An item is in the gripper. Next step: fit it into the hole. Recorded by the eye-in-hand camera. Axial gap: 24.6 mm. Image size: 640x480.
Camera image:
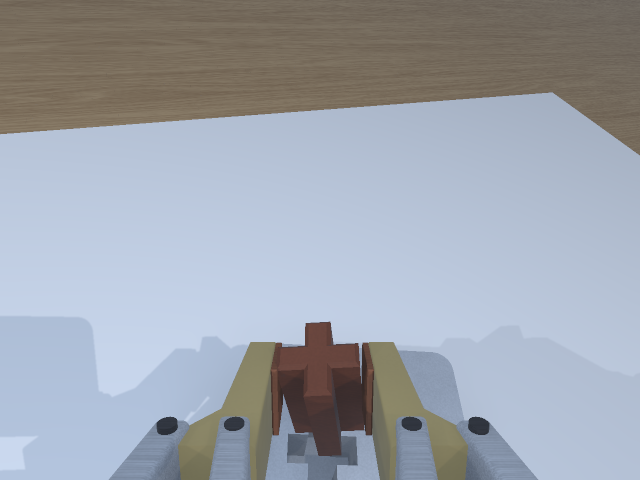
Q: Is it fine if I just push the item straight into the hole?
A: No. Tilt the item's back end 11 deg right and 3 deg to the far side, pivoting on its tip. Then guide it straight in.
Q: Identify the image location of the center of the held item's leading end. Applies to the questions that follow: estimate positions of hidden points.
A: (329, 422)
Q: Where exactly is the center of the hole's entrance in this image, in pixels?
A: (322, 449)
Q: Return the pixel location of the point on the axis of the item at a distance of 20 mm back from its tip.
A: (325, 396)
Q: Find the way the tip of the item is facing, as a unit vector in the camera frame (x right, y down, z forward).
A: [0.09, 0.70, 0.70]
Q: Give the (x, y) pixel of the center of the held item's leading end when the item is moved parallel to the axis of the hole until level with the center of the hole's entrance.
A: (322, 449)
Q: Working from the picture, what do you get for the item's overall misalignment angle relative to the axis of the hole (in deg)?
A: 11
